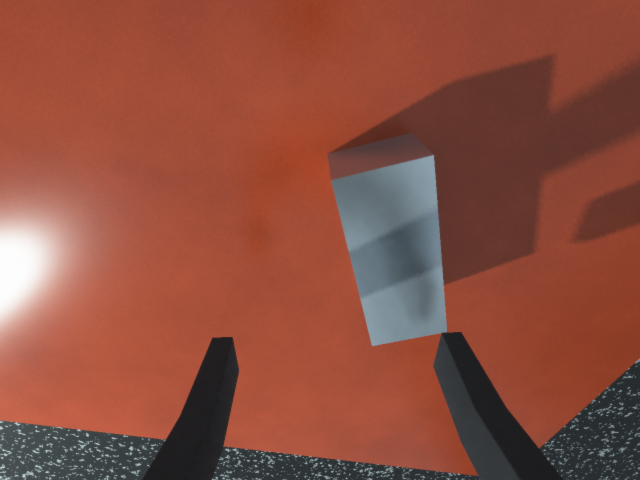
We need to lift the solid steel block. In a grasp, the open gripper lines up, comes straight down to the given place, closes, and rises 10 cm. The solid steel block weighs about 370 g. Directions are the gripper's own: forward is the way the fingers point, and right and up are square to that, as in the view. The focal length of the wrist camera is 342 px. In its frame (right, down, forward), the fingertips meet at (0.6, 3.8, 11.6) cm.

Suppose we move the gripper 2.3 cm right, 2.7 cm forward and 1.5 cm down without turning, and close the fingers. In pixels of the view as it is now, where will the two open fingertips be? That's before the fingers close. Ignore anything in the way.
(306, 326) and (464, 323)

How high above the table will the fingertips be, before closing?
0.8 cm

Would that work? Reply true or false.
false
